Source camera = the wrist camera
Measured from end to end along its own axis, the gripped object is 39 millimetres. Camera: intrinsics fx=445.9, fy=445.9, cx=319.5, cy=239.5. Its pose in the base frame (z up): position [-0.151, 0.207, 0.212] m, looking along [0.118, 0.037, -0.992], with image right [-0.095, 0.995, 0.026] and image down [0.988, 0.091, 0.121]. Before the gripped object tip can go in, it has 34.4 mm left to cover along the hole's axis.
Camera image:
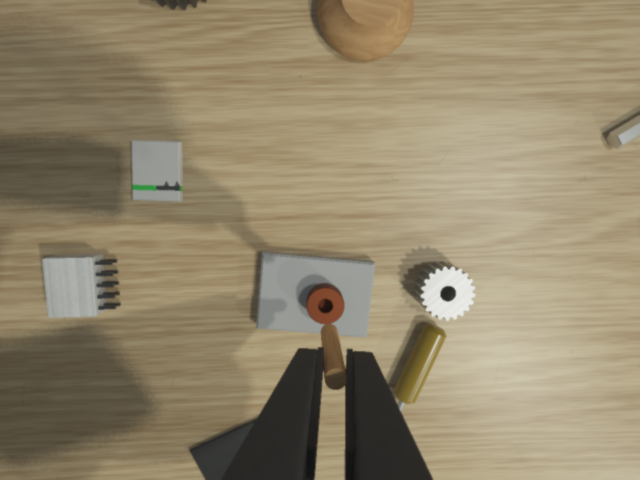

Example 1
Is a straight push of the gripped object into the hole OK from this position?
Yes. It's lined up and straight, so guide it straight in.
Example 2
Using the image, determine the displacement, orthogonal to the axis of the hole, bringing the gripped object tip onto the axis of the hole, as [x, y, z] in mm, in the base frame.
[-0.1, 0.0, 0.0]
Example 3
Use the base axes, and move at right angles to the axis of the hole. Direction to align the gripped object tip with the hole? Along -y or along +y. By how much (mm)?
0.0 mm
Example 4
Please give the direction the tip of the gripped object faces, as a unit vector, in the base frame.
[-0.01, 0.00, -1.00]
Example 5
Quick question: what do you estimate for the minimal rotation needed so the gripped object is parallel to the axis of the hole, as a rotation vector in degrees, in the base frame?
[0, 0, 0]
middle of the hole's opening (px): (325,306)
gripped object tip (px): (329,331)
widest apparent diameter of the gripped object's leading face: 17 px
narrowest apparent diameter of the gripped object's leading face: 17 px
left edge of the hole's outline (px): (317,307)
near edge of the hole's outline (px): (324,298)
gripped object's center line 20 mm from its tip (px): (332,352)
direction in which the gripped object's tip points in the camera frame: [-0.03, -0.13, 0.99]
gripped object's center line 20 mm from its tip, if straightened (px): (332,352)
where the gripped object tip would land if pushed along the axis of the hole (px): (325,306)
